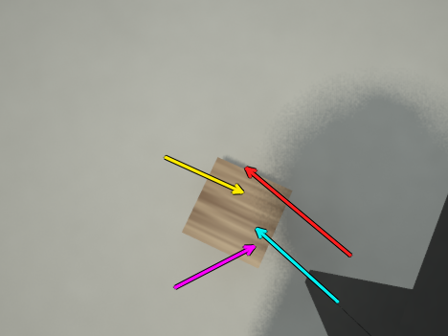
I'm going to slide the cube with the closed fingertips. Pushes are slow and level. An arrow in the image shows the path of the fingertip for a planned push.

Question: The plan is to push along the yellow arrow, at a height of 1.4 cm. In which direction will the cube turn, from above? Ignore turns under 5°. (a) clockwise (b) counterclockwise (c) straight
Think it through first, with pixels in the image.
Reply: The push goes from (165, 157) to (241, 192).
In the image, it goes mostly right.
The center of mass is at (239, 212).
The push's line passes above the center of mass.
Pushing right, above the center of mass, turns it clockwise.
Answer: a
